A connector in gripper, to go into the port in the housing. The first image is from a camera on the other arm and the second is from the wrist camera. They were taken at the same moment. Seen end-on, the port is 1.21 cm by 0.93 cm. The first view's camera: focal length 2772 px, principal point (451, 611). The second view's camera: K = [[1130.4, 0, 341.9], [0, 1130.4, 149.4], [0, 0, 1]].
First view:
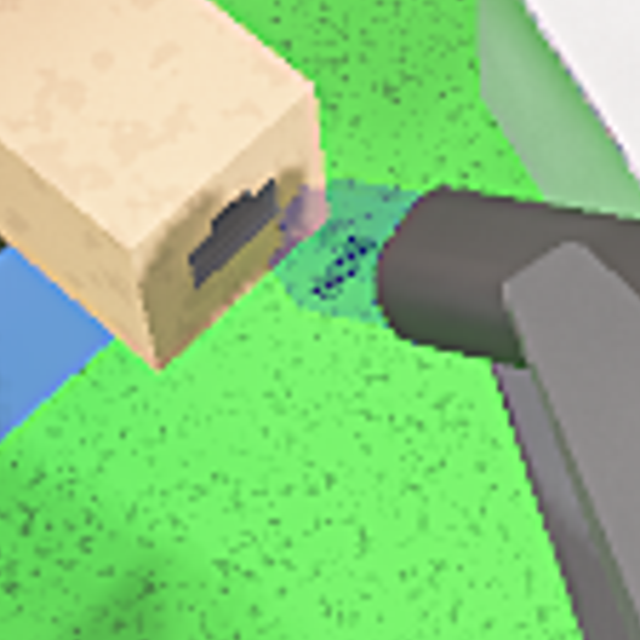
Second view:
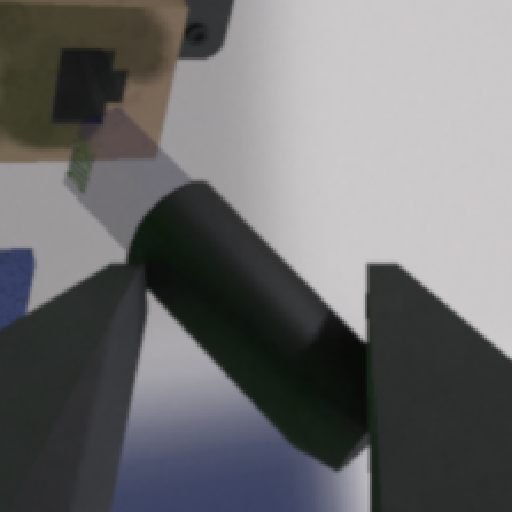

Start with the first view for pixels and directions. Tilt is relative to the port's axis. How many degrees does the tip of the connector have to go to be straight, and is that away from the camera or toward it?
24°, toward the camera
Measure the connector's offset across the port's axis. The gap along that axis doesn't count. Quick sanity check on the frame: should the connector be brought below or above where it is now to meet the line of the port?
Below
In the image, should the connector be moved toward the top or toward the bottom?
Bottom
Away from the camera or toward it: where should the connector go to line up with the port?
Toward it
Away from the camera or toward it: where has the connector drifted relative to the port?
Away from it
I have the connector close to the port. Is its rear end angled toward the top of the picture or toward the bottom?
Top
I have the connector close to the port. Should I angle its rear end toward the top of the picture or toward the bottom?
Bottom
